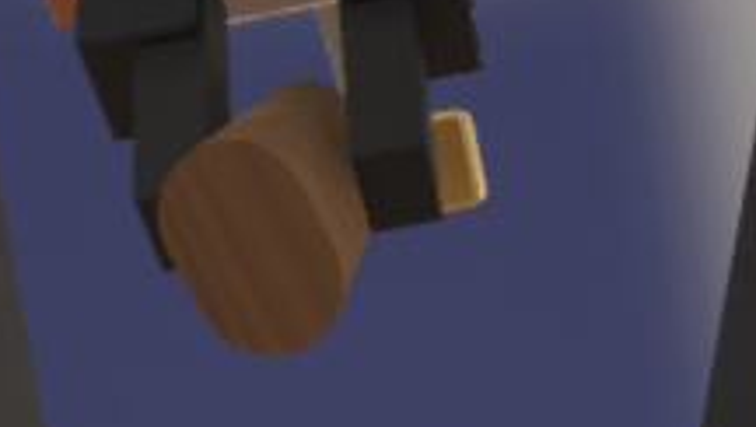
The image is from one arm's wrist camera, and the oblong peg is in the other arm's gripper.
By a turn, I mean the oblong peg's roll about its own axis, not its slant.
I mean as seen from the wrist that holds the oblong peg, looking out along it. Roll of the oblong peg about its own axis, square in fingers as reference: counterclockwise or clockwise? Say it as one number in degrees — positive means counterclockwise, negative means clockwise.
-17

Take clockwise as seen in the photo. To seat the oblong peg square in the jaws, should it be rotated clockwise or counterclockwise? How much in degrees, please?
clockwise, 17°

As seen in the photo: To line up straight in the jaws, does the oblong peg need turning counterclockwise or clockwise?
clockwise

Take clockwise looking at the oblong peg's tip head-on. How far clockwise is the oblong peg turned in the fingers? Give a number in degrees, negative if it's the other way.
-17
